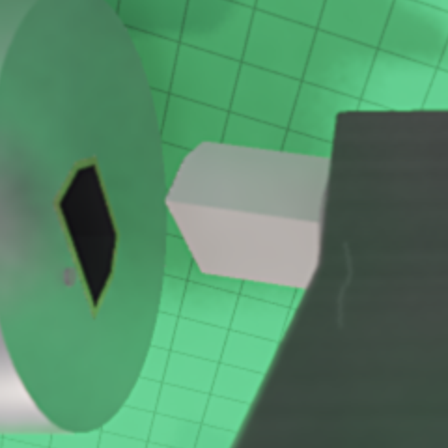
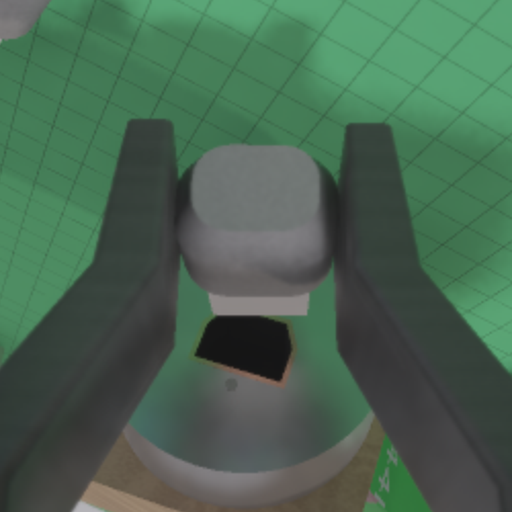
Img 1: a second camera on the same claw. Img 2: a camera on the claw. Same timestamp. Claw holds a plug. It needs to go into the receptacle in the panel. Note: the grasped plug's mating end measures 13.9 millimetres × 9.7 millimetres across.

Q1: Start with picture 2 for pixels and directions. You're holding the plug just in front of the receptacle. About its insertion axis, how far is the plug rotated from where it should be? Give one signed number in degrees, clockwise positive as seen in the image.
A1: -17°

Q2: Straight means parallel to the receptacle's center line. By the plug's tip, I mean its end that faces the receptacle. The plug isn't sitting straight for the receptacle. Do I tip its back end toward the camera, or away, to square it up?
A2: Away

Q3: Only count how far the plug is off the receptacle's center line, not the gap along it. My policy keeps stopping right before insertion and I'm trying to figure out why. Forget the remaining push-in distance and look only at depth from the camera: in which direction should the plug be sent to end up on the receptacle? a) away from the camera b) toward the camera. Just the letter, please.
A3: b

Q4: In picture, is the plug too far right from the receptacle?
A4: Yes

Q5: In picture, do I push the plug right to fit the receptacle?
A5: No

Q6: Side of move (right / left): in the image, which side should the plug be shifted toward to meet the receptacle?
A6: Left
